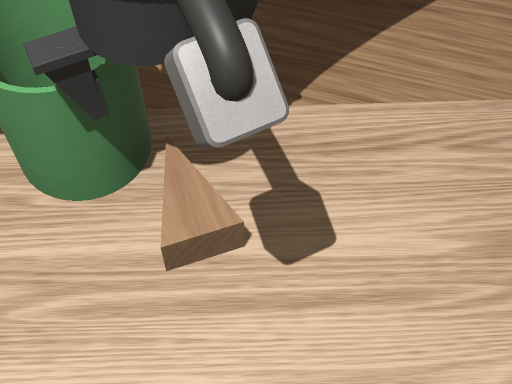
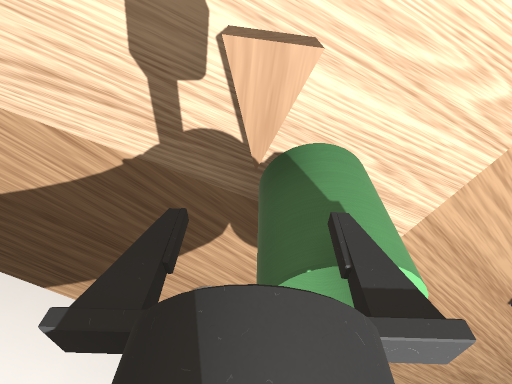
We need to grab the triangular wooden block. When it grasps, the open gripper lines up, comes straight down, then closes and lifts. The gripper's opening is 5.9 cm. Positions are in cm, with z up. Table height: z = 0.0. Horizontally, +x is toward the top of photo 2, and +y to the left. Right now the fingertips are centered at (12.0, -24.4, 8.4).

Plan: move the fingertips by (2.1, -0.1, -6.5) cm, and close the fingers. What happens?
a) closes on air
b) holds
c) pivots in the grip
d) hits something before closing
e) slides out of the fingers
b
